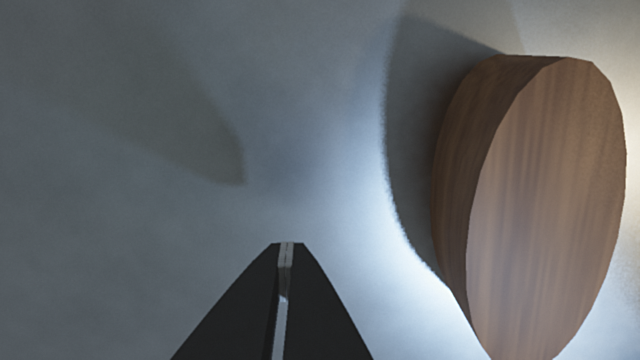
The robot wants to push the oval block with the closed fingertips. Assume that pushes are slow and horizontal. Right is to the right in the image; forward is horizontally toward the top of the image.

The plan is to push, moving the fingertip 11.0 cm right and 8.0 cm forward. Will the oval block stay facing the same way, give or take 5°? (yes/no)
no
